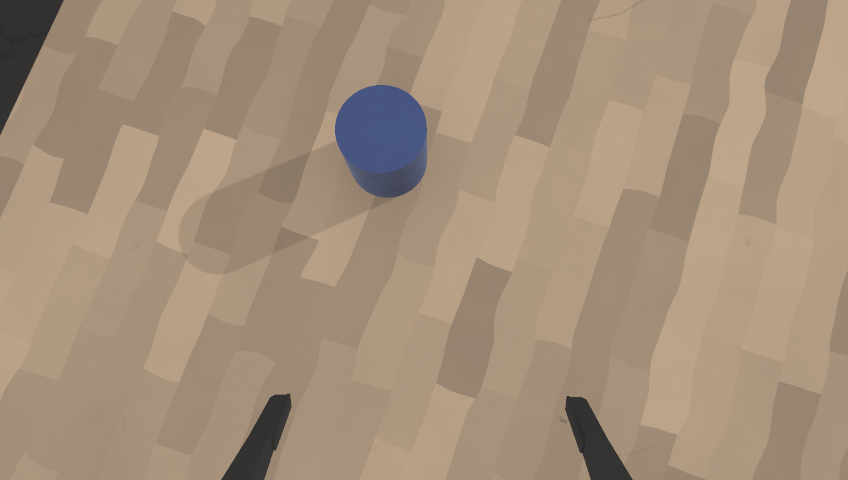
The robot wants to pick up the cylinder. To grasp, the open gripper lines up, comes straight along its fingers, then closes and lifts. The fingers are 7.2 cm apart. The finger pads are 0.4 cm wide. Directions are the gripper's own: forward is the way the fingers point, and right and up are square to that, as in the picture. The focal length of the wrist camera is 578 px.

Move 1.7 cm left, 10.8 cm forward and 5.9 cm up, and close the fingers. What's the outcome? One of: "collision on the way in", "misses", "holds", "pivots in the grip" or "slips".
holds

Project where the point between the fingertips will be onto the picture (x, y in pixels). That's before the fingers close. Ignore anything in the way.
(387, 112)

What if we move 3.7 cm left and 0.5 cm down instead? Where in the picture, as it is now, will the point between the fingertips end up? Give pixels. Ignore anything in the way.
(286, 414)

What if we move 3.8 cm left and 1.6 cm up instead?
(276, 346)
